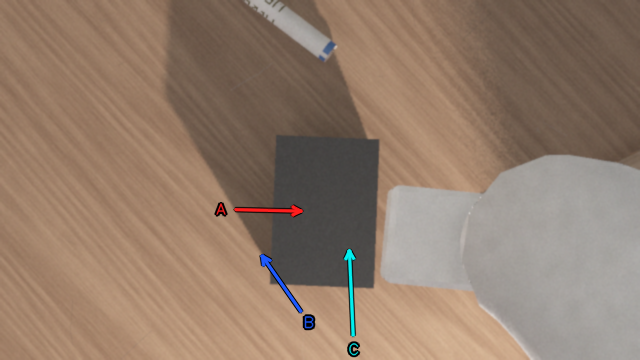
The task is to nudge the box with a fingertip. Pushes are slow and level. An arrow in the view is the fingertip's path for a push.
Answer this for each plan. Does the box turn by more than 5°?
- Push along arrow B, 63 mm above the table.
Yes
